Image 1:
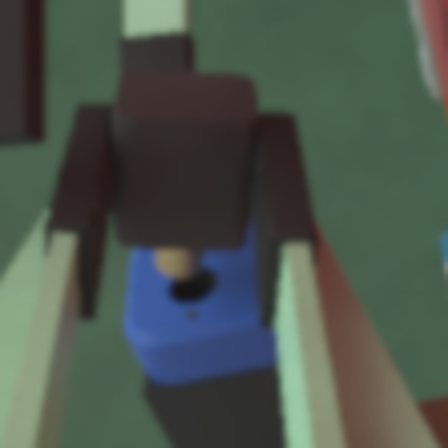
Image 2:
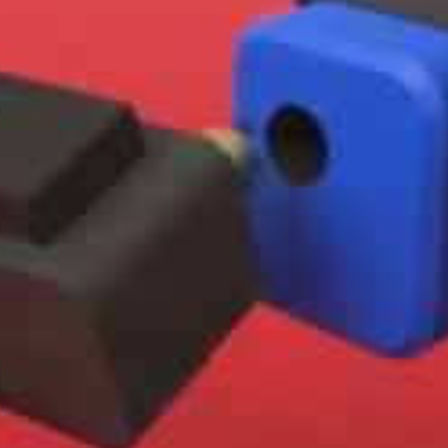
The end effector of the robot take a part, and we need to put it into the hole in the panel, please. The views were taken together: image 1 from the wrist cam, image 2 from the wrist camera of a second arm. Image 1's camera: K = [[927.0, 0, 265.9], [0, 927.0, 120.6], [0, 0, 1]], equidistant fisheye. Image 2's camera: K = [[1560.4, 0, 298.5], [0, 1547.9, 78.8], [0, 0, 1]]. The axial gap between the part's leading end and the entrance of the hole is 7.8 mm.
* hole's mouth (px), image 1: (193, 285)
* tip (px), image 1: (179, 263)
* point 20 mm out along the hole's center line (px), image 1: (158, 203)
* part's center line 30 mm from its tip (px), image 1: (186, 110)
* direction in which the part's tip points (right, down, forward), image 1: [-0.08, 0.89, 0.46]
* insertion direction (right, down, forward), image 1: [0.25, 0.80, 0.55]
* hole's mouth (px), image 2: (296, 145)
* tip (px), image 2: (234, 158)
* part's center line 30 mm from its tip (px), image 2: (60, 334)
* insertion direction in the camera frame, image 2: [0.66, -0.22, 0.72]
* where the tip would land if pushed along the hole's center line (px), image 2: (281, 140)
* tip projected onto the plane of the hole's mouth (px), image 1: (192, 293)

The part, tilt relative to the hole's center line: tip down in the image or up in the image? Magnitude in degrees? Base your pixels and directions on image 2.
up, 20°

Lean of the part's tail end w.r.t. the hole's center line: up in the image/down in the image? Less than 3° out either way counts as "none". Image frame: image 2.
down

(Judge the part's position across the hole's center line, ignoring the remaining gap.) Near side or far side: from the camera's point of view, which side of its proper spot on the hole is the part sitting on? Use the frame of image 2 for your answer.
Far side
